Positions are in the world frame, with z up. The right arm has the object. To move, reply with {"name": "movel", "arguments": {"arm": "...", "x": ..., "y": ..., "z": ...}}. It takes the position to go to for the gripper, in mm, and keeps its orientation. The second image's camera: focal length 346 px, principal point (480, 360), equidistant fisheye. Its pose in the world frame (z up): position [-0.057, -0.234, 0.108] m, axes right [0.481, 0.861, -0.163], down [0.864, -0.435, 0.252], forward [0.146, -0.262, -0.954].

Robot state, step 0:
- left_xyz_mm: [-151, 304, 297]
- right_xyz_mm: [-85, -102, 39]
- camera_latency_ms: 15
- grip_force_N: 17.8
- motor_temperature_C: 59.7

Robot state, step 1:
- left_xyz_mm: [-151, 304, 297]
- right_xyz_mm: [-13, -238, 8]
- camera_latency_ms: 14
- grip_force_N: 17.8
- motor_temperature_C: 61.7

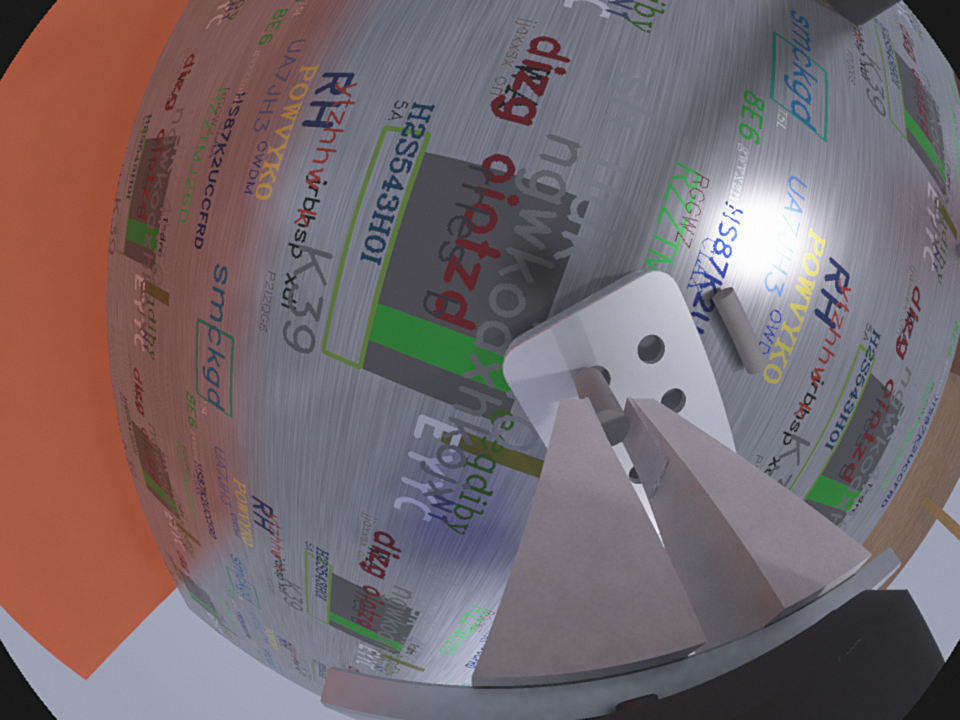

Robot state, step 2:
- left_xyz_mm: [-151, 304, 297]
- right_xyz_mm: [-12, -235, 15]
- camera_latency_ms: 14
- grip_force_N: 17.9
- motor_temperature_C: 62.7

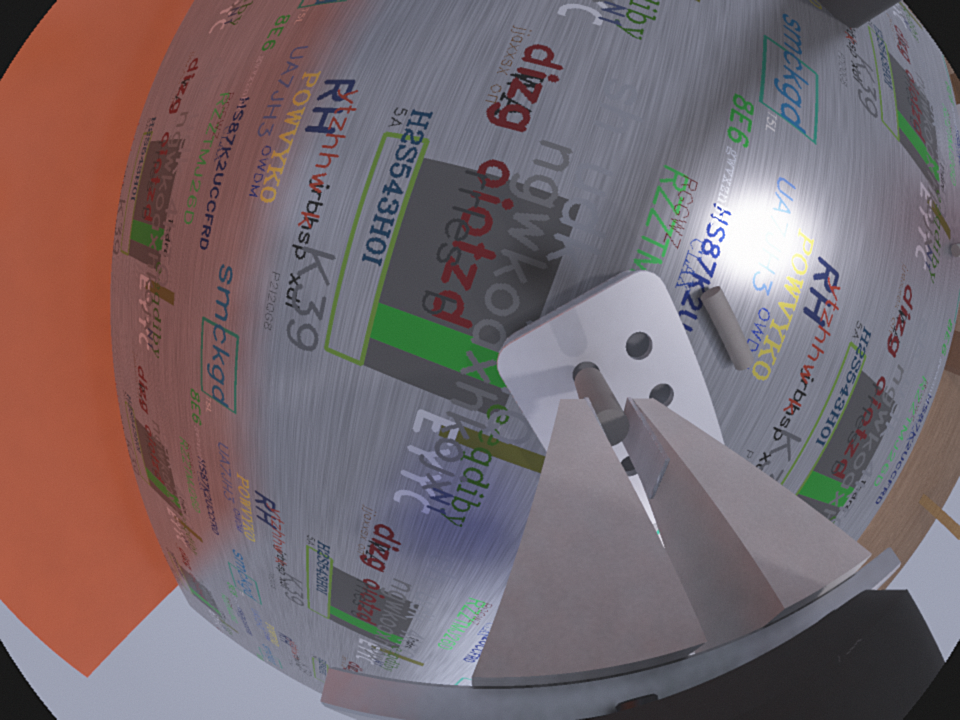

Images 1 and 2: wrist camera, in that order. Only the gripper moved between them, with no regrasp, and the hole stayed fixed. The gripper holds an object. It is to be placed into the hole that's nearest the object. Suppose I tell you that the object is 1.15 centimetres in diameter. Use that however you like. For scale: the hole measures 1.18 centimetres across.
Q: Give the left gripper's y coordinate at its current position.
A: 304 mm

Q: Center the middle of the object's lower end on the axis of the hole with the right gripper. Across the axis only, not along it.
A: {"name": "movel", "arguments": {"arm": "right", "x": -12, "y": -235, "z": 15}}

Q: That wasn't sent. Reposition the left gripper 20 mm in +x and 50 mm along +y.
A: {"name": "movel", "arguments": {"arm": "left", "x": -131, "y": 354, "z": 297}}

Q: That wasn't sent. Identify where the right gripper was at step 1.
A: [-13, -238, 8]
